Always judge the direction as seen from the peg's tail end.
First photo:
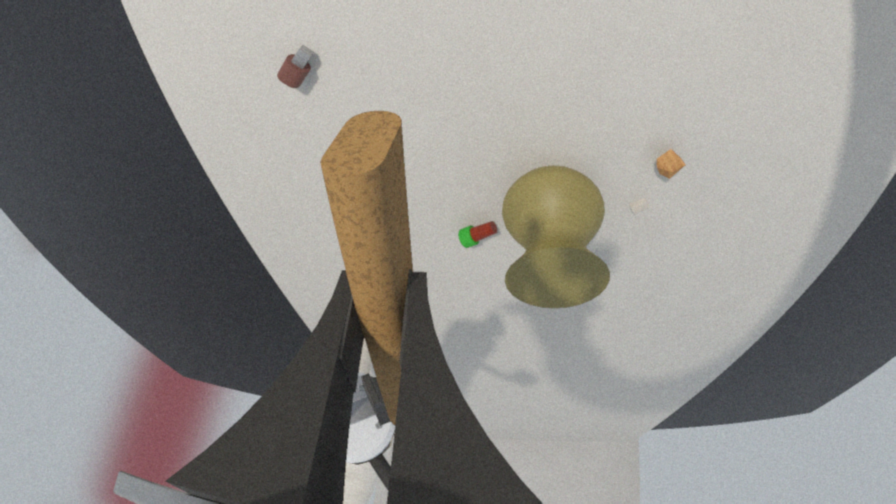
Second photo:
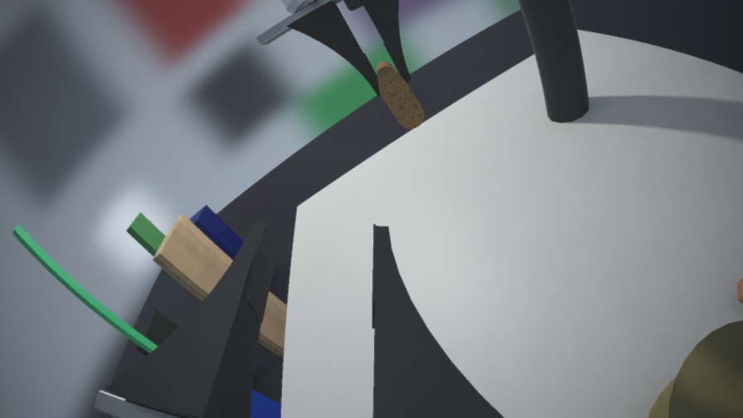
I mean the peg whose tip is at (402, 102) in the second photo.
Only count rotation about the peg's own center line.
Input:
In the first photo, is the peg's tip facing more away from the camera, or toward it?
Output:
Away

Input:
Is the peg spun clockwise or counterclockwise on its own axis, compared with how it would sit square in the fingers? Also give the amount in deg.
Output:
Clockwise, 6 deg
